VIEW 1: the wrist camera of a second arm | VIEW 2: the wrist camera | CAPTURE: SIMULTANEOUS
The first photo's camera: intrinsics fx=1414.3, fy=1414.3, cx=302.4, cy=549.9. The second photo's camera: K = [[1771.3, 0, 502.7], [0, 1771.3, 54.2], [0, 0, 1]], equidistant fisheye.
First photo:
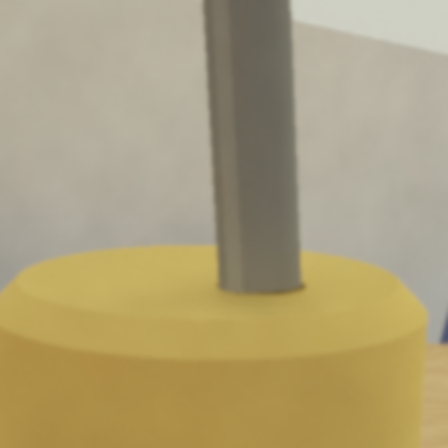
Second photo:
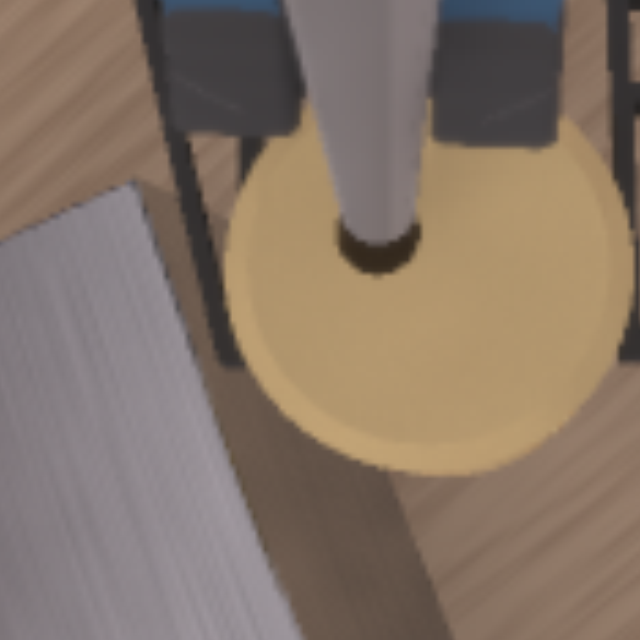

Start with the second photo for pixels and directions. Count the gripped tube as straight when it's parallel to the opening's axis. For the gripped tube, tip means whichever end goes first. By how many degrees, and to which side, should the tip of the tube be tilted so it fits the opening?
3° to the right

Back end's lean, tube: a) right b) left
a

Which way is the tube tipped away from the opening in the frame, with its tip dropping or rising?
rising

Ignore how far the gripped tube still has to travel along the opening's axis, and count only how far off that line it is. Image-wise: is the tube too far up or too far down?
Too far up

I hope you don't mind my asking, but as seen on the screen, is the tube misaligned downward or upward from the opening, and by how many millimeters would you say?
Upward, 2.4 mm

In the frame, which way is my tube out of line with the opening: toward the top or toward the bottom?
top
